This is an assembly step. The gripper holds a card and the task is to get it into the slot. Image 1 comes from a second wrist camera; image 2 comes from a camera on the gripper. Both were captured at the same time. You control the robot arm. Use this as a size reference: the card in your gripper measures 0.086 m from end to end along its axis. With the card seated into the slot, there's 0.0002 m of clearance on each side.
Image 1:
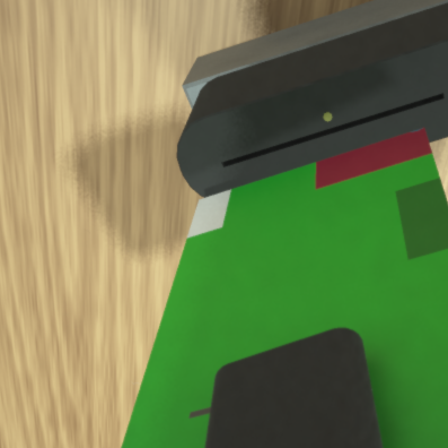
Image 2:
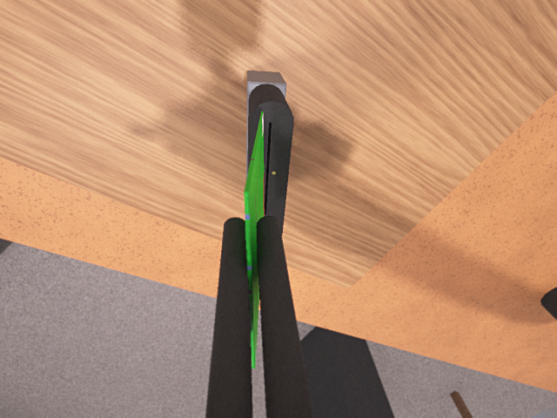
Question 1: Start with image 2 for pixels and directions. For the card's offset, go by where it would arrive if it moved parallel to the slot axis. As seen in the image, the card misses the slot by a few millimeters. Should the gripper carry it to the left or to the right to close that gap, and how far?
To the right, 2 mm
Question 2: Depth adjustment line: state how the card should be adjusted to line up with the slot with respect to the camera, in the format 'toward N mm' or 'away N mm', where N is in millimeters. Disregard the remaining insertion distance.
away 8 mm
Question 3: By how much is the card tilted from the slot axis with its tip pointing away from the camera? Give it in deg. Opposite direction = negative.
+6.4
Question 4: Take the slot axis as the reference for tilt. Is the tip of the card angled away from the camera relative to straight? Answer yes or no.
yes
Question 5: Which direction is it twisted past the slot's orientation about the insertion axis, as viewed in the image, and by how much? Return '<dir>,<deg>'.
counterclockwise,2.9
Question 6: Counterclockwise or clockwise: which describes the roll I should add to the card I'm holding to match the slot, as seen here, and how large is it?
Clockwise, 2.9°.
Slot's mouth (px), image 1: (331, 130)
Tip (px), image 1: (308, 166)
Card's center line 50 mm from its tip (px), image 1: (302, 310)
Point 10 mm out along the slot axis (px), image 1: (335, 144)
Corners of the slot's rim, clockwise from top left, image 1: (225, 161), (439, 94), (440, 99), (227, 166)
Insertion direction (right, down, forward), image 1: [-0.11, -0.55, 0.83]
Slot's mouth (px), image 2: (267, 172)
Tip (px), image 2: (263, 167)
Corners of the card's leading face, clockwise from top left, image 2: (261, 114), (263, 114), (264, 212), (262, 212)
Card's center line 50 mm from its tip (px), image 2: (258, 219)
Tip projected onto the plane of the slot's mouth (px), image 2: (262, 160)
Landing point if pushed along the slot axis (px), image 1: (306, 152)
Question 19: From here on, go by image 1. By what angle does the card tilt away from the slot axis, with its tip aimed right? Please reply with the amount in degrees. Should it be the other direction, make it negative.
+4.9
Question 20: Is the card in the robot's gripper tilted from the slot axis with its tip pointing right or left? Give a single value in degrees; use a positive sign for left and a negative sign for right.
-4.9
